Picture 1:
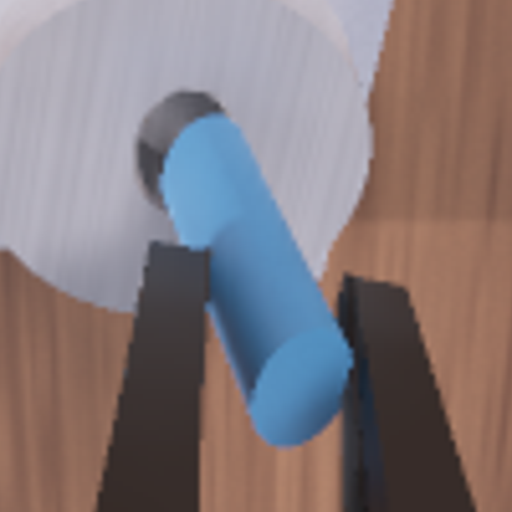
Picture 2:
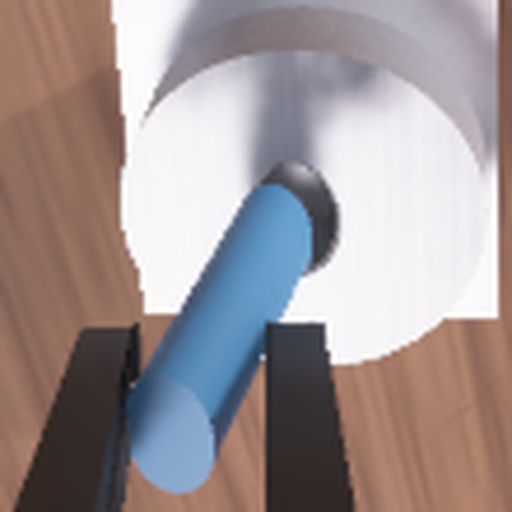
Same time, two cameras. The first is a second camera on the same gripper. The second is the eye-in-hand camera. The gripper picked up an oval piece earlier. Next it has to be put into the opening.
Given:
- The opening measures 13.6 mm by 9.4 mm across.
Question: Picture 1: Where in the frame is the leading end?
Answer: [204, 169]
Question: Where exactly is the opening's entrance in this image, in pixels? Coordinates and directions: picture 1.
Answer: [184, 151]
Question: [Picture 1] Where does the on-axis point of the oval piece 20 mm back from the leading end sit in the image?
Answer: [258, 289]
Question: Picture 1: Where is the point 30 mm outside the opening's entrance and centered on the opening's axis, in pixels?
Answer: [204, 335]
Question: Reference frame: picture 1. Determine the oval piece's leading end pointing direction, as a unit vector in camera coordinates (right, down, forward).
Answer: [-0.29, -0.51, 0.81]
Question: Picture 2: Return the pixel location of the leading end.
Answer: [274, 234]
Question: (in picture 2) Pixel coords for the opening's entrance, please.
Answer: [293, 220]
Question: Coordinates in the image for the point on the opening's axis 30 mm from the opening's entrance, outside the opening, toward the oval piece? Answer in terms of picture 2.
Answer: [264, 392]
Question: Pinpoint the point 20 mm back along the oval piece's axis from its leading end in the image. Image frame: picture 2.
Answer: [216, 343]
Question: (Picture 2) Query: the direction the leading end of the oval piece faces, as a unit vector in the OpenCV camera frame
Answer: [0.30, -0.38, 0.88]
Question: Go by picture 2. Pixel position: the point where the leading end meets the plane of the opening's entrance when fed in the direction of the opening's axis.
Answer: [277, 220]
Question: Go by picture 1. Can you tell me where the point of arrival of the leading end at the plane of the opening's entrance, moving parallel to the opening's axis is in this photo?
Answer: [202, 154]
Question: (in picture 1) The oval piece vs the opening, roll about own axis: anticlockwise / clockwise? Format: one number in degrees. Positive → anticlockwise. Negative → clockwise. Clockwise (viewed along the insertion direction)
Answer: -1.1
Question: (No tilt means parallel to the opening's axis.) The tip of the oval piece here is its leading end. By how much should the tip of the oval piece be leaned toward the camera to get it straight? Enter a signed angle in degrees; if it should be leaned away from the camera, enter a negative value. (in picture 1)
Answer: -2.5°
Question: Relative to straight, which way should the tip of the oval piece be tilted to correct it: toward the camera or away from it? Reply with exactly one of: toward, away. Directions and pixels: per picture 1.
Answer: away
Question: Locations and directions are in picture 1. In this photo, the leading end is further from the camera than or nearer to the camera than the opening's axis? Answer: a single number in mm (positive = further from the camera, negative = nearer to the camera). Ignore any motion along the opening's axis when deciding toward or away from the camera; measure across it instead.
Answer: 0.5
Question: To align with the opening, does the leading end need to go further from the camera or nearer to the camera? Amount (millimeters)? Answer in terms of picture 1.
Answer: 0.5 mm nearer
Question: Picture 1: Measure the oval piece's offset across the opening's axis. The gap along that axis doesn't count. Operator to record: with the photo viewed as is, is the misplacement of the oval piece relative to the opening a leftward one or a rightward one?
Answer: Rightward
